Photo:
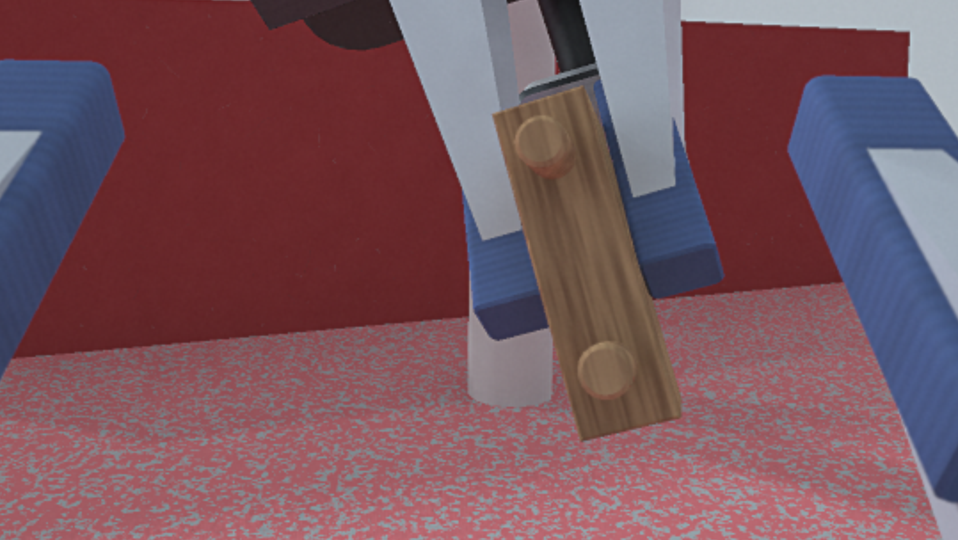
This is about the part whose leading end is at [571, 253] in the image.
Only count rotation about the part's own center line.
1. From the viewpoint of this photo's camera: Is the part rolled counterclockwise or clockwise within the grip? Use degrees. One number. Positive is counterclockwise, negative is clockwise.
0
